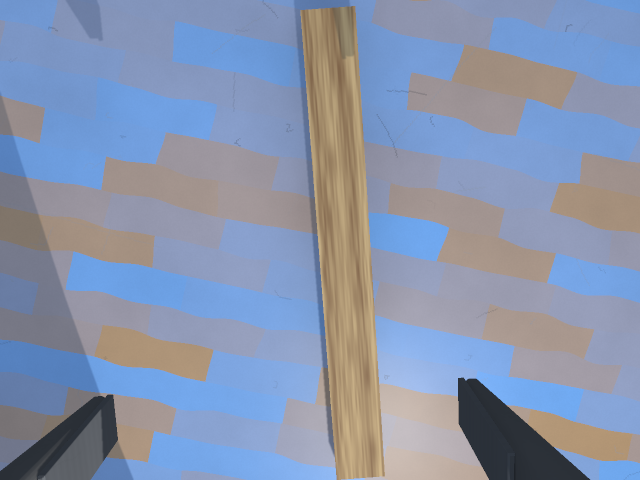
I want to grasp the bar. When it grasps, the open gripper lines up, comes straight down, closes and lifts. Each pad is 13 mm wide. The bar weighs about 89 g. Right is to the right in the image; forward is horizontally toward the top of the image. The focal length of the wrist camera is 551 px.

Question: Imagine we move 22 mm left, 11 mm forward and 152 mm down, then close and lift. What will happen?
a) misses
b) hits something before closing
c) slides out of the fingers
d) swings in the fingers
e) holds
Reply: b
